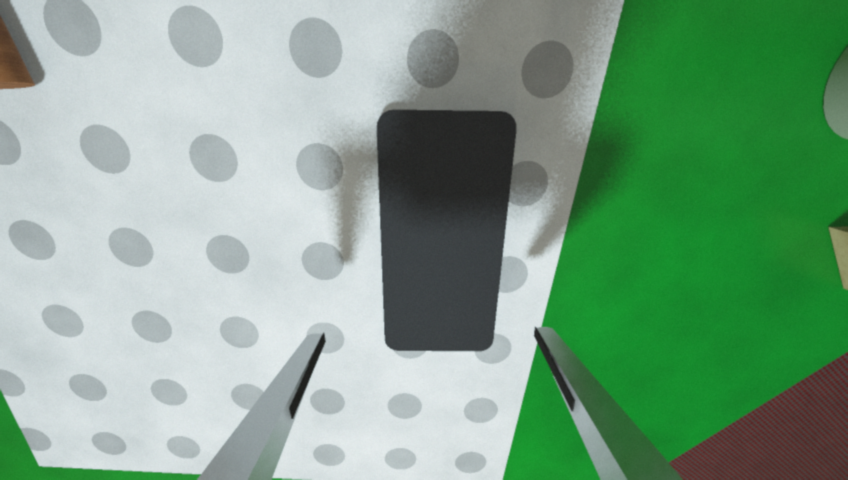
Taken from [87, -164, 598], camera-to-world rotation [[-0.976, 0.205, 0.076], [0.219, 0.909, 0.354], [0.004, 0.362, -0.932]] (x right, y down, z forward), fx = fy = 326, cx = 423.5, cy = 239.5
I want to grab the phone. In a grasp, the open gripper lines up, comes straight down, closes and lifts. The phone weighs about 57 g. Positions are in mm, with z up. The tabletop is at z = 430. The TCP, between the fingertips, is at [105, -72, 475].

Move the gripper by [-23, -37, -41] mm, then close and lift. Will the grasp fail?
No

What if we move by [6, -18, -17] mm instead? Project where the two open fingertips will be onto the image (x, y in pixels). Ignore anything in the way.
[311, 287] and [507, 281]

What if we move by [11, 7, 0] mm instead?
[306, 352] and [510, 347]

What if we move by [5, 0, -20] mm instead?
[327, 313] and [512, 308]

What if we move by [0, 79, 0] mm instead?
[372, 454] and [548, 450]
